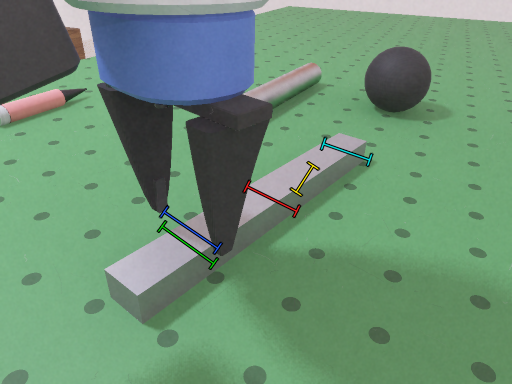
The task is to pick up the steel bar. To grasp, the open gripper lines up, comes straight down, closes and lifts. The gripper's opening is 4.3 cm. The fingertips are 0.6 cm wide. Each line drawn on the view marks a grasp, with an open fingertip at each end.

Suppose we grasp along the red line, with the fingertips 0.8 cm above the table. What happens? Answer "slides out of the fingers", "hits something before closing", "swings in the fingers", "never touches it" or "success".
success
